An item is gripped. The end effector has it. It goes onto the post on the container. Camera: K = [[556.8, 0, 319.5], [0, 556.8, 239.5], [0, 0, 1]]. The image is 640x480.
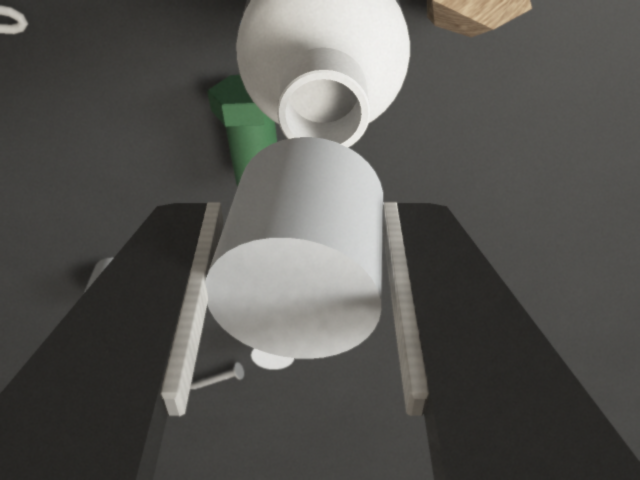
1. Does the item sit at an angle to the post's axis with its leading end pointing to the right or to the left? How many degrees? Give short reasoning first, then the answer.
Leading end at (311, 198)
20 mm back along its center line: (296, 281)
If it were straight, that would be at (309, 281)
The difference has a component of 13.2 px to the left
At about 6.87 px/mm, that's 13.2 / 6.87 = 1.9 mm
Its rear end leans asin(1.9 / 20) = 5° that way, so its leading end points to the right
=> 5° right
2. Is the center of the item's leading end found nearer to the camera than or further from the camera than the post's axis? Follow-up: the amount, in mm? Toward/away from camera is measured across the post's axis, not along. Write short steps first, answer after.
Leading end at (311, 198), post at (323, 115)
Gap along the axis ≈ 29.2 mm
Pushed straight on, it lands at (312, 115)
Its miss has a component of 0.3 px further from the camera
Scale that way ≈ 4.25 px/mm
Offset = 0.3 / 4.25 = 0.1 mm
=> 0.1 mm further
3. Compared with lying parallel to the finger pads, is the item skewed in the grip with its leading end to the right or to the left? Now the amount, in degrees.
6° right
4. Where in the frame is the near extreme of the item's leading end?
(310, 136)
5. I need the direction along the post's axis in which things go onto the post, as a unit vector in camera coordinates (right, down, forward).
[0.00, -0.66, 0.75]
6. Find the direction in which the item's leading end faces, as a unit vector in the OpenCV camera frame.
[0.10, -0.66, 0.74]
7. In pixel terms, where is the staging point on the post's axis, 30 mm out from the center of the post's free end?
(324, 201)
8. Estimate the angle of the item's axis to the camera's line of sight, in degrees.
38
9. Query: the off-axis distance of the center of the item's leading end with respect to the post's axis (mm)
2.3
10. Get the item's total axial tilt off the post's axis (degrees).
6
